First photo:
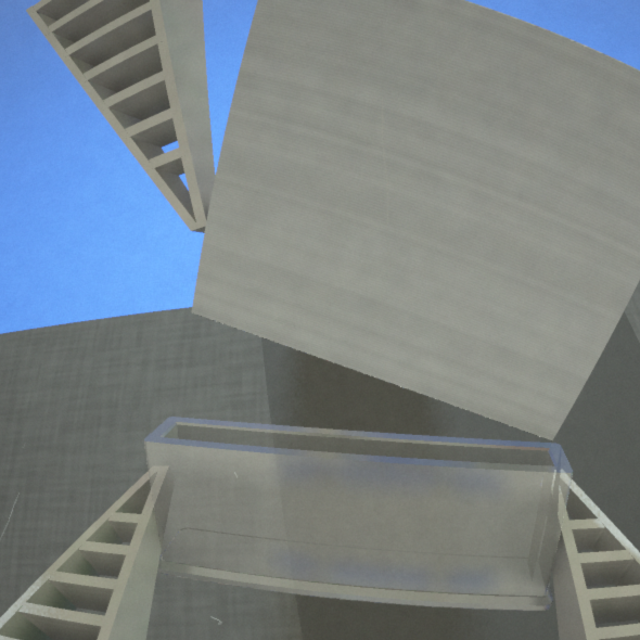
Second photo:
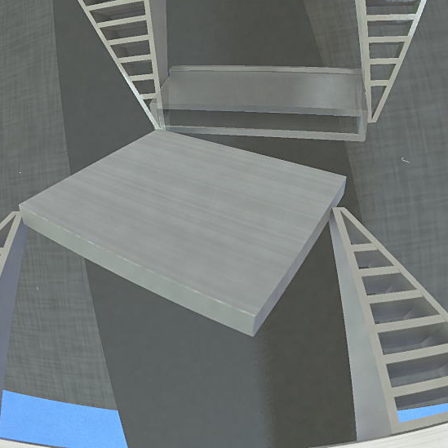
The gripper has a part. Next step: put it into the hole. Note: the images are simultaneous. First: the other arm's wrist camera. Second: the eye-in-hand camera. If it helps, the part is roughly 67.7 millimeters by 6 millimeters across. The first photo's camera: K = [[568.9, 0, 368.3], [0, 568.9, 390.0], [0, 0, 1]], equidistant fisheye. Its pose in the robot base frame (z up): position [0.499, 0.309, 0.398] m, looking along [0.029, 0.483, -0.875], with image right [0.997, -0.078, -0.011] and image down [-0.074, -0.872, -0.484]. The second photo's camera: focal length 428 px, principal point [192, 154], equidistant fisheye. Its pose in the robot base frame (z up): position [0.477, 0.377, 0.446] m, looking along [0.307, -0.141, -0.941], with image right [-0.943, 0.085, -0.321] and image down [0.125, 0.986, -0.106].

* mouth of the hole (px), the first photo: [353, 444]
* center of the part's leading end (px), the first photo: [374, 368]
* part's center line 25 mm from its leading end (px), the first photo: [420, 237]
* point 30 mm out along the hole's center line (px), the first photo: [357, 267]
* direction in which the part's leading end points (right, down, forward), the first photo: [-0.28, 0.80, 0.53]
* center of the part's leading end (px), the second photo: [243, 158]
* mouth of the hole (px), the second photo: [255, 121]
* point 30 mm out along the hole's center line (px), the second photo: [239, 178]
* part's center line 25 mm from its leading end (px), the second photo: [202, 192]
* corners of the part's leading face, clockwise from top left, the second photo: [158, 128], [346, 176], [343, 194], [159, 143]
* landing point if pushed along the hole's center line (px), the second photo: [249, 138]
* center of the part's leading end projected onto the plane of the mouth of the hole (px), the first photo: [372, 429]
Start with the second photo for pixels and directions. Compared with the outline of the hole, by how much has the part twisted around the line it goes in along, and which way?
Clockwise, 2°.
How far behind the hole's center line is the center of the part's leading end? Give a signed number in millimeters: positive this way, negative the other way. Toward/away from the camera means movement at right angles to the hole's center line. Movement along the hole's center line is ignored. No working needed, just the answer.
+7.4
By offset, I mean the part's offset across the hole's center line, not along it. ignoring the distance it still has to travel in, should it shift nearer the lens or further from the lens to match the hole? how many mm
nearer the lens, 7.4 mm
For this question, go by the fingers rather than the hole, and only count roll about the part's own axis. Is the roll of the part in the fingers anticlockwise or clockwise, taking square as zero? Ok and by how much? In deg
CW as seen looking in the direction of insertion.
1° clockwise
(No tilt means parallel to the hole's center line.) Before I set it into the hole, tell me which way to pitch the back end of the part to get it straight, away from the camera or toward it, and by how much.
Away from the camera by 7°
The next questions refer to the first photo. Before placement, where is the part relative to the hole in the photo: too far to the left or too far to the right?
It's too far to the right.
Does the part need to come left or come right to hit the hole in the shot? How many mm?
Left, 3.3 mm
